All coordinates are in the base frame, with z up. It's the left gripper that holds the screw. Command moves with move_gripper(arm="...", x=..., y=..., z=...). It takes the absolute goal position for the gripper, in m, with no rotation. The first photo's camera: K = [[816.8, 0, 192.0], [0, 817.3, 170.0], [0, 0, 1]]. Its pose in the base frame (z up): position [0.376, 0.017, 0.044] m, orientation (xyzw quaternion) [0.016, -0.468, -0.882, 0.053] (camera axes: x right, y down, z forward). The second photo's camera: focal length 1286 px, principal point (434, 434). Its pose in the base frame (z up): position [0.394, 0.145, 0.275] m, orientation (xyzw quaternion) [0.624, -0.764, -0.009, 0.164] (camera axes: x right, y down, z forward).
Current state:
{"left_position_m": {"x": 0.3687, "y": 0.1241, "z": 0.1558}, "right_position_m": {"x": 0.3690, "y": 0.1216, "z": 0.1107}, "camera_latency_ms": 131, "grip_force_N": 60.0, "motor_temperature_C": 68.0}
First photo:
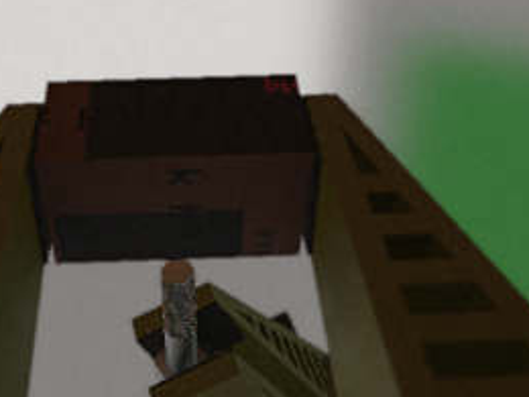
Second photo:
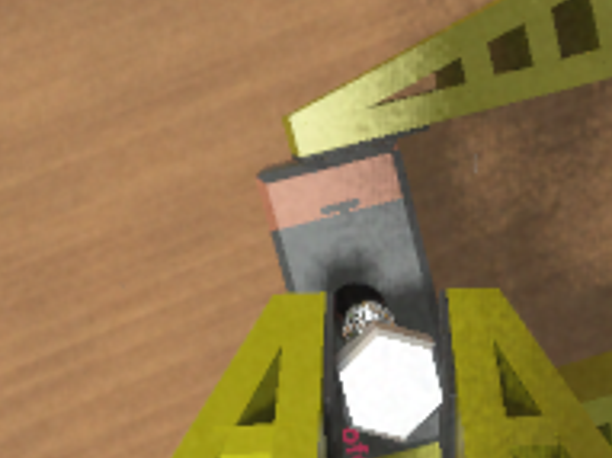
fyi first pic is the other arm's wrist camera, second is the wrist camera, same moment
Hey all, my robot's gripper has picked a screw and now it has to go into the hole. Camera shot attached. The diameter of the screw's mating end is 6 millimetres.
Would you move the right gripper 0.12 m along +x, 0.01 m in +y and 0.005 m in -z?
move_gripper(arm="right", x=0.4890, y=0.1316, z=0.1057)
